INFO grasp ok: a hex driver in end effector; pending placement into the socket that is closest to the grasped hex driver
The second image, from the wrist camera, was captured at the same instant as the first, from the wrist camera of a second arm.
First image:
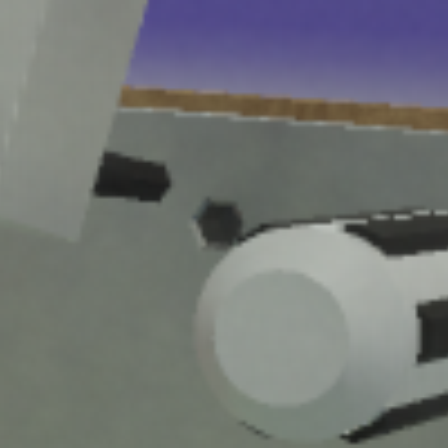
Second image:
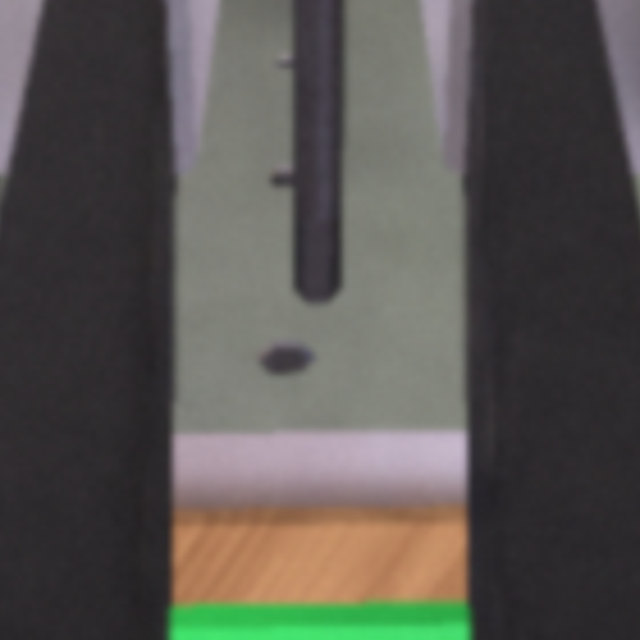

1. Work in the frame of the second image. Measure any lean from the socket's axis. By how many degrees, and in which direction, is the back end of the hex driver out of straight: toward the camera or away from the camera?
6.7°, toward the camera
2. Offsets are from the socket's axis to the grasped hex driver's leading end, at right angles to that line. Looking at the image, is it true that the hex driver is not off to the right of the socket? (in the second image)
No
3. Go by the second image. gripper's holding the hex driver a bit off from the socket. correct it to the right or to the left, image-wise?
to the left
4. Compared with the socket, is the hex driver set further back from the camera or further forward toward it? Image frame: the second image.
Further forward
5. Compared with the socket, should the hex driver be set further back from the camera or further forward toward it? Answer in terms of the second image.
Further back
